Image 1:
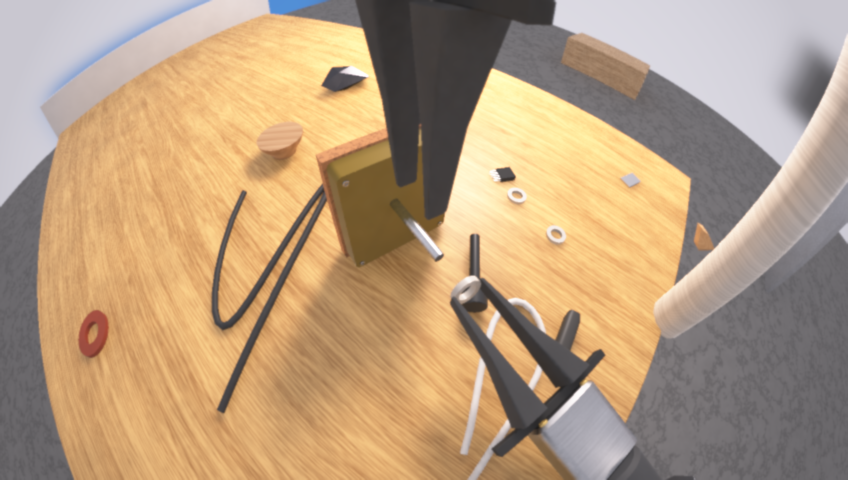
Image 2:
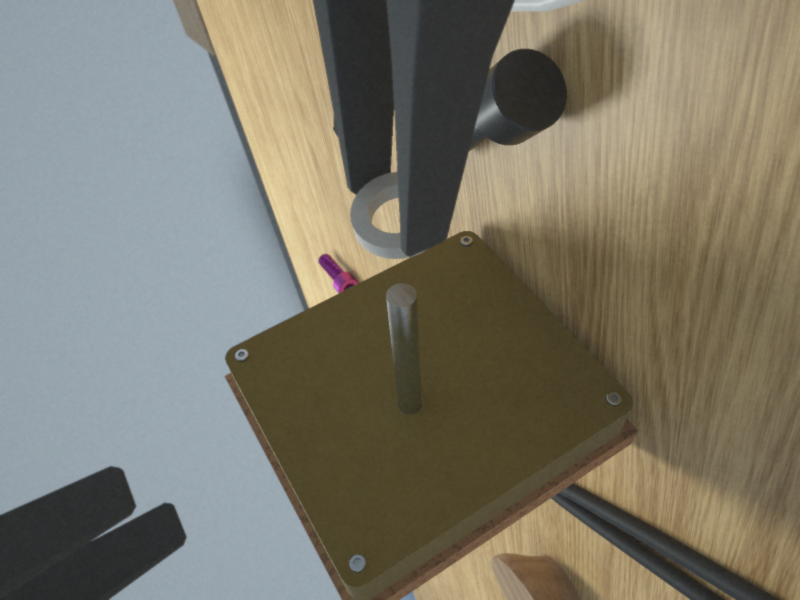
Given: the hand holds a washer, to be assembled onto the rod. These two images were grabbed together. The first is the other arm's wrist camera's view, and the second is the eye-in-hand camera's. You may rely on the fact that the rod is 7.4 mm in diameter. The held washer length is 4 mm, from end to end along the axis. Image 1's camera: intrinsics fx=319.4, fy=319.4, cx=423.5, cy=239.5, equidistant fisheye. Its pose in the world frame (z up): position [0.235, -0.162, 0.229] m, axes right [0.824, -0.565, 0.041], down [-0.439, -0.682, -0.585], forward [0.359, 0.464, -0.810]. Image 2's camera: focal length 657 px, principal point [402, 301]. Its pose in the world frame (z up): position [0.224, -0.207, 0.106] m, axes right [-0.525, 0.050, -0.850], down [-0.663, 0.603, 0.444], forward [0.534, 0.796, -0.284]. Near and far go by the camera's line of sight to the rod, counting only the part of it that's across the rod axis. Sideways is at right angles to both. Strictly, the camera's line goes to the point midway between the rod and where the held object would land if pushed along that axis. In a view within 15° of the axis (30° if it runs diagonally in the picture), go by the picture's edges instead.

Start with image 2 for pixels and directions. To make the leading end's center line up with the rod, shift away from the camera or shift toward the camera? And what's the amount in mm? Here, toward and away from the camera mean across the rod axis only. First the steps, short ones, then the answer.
Image 2: leading end at [400, 220], rod at [401, 295]
Image 1: leading end at [463, 288], rod at [439, 257]
Let g be the gap along the axis, d the offset away from image 2's camera, and s the offset to the right in image 2
s ≈ 1.1 mm
In image 2 it looks 15.8 mm out along the axis: 0.61 g + 0.79 d = 15.8
In image 1 it looks 23.3 mm out along the axis: 0.92 g + 0.32 d + 0.24 s = 23.3
Solving: g = 24.7 mm, d = 0.9 mm
Answer: toward, 0.9 mm
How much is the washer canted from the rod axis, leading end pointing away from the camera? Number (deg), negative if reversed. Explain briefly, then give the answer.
Leading end at [400, 220]
10 mm back along its center line: [392, 190]
If it were straight, that would be at [398, 185]
The difference has a component of 3.7 px toward the camera
At about 3.49 px/mm, that's 3.7 / 3.49 = 1.1 mm
Its tail end leans asin(1.1 / 10) = 6° that way, so its leading end points away from the camera
Answer: 6
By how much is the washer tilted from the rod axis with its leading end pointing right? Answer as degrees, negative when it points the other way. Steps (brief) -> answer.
Leading end at [400, 220]
10 mm back along its center line: [392, 190]
If it were straight, that would be at [398, 185]
The difference has a component of 5.5 px left
At about 5.02 px/mm, that's 5.5 / 5.02 = 1.1 mm
Its tail end leans asin(1.1 / 10) = 6° that way, so its leading end points right
Answer: 6
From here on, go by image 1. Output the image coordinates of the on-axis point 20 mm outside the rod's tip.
[458, 281]
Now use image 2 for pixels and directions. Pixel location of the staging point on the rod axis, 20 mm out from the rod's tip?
[396, 239]
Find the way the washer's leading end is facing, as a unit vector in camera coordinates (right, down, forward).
[0.15, 0.50, 0.85]
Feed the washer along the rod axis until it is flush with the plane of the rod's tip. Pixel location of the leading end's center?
[405, 292]
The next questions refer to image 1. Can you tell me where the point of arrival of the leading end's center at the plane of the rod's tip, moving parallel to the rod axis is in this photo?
[439, 258]
